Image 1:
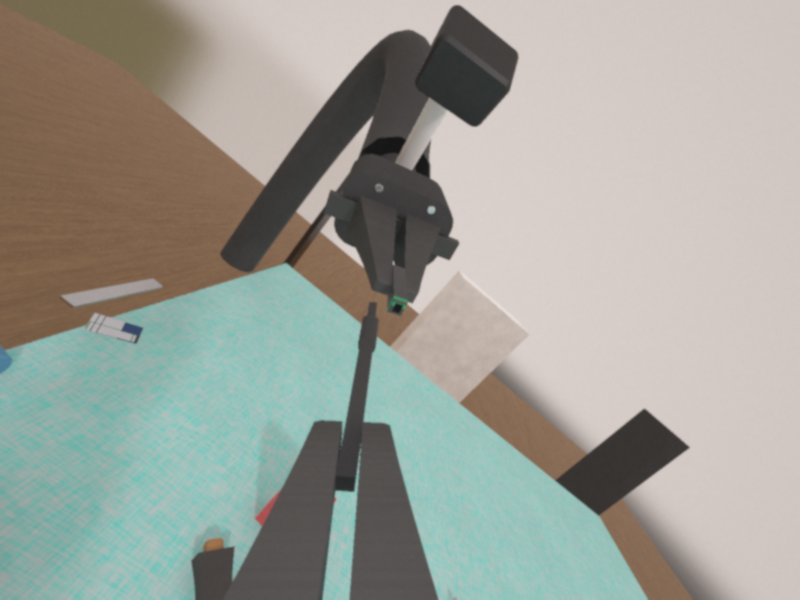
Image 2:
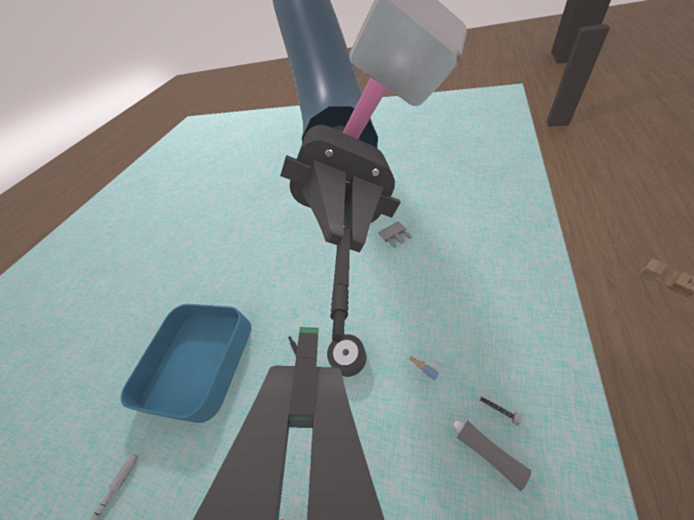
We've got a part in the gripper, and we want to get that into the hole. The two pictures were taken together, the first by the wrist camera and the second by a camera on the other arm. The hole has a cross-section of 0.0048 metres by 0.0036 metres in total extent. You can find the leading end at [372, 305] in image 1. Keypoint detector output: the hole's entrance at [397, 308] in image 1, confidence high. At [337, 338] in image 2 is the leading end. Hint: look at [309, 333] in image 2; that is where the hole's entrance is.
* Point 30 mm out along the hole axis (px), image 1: [399, 363]
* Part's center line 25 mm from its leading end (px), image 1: [366, 349]
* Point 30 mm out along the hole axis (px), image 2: [314, 275]
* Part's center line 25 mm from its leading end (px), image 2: [340, 289]
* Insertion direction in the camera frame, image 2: [0.04, 0.59, -0.80]
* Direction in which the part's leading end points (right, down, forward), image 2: [-0.02, 0.59, -0.81]
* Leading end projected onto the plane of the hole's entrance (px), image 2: [337, 339]
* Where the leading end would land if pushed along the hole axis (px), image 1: [373, 305]
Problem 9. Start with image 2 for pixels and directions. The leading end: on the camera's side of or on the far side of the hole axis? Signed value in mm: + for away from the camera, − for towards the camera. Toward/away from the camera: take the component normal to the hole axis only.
+2.7
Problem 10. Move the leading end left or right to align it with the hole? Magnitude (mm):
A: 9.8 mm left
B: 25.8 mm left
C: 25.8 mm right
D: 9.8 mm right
A
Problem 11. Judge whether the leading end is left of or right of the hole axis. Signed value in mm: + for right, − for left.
+9.8
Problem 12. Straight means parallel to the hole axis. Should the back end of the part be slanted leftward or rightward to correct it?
It should be slanted leftward.
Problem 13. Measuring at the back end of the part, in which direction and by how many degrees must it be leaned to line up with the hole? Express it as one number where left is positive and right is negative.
+3.1°
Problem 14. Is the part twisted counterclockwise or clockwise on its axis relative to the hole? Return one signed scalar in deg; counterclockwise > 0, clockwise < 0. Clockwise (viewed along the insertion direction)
+16.3
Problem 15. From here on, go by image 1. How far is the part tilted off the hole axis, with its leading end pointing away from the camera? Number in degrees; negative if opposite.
+1.2
